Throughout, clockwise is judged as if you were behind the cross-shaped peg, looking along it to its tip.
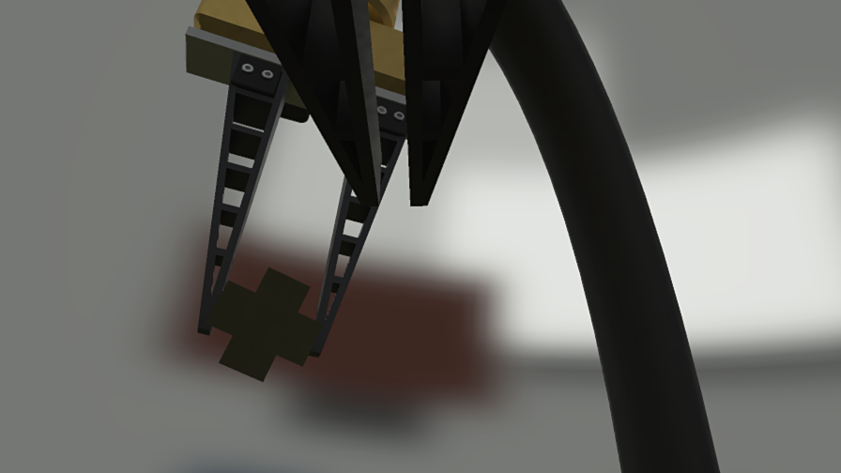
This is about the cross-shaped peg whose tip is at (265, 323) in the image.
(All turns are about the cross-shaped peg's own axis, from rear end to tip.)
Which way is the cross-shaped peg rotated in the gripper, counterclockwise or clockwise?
counterclockwise
